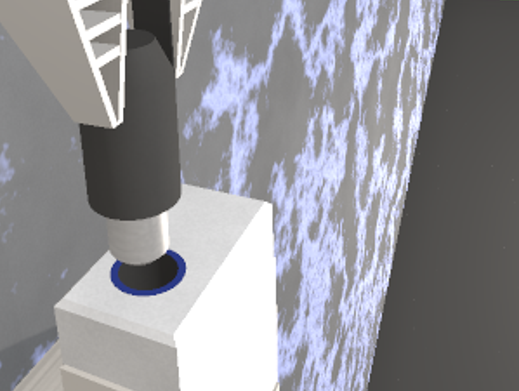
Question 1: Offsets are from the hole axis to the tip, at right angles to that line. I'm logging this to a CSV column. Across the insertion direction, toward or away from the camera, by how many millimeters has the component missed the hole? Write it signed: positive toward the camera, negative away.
2.3
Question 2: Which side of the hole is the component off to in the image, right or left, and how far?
Left, 1.4 mm
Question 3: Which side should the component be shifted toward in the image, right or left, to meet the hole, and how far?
Right, 1.4 mm
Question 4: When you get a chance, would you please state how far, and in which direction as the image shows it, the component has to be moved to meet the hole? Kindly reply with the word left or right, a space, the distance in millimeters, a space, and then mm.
right 1.4 mm
